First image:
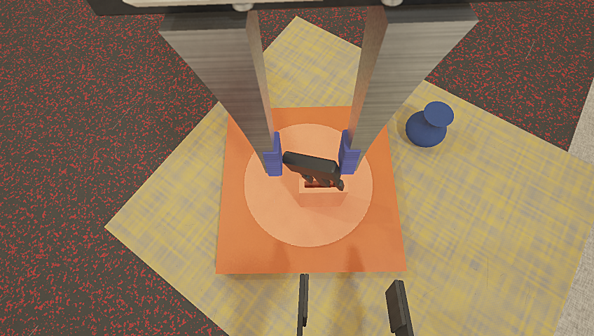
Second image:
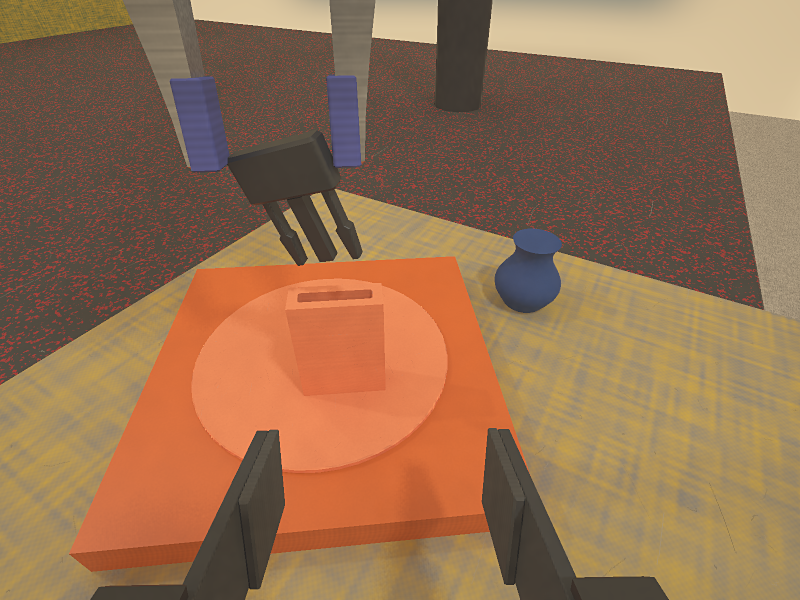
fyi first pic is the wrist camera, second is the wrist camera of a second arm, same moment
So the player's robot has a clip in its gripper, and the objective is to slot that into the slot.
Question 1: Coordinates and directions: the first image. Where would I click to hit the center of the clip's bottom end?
[326, 184]

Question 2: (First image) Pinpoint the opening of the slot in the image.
[323, 184]

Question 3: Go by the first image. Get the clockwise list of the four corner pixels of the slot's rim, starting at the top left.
[304, 180], [342, 180], [343, 187], [304, 187]

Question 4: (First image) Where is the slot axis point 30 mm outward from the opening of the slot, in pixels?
[326, 170]

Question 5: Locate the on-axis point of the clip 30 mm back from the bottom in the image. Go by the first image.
[312, 167]

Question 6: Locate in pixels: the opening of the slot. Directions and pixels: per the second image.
[335, 295]

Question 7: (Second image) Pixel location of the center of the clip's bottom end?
[329, 258]

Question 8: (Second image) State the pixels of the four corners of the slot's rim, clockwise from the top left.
[297, 293], [372, 289], [372, 298], [296, 302]

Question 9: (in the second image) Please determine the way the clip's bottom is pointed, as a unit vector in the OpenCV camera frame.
[0.31, 0.74, 0.60]

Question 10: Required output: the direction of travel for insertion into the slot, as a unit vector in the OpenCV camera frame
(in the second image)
[-0.01, 0.77, 0.64]

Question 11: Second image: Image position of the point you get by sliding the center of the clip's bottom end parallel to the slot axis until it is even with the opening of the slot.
[335, 306]

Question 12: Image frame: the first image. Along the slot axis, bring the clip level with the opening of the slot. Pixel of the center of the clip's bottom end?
[324, 192]

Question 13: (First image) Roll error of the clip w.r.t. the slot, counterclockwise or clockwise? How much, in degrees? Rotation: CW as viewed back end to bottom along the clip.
clockwise, 21°

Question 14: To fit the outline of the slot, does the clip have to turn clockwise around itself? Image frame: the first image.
no

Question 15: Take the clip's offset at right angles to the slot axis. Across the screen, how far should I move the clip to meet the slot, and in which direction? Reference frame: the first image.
1.8 mm to the left

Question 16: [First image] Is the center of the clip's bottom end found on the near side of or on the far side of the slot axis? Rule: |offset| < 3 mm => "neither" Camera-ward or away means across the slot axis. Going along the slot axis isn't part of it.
near side

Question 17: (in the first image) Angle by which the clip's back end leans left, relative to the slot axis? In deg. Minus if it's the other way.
18

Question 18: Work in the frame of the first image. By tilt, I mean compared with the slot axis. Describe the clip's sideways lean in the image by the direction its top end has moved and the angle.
Left, 18°

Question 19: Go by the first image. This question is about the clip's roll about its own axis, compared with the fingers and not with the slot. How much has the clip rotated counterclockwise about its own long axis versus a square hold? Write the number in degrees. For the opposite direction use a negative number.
-21

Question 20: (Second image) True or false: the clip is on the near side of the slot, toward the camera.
True

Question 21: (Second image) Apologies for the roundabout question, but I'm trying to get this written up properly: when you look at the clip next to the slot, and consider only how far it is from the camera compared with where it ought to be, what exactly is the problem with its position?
It's too close to the camera
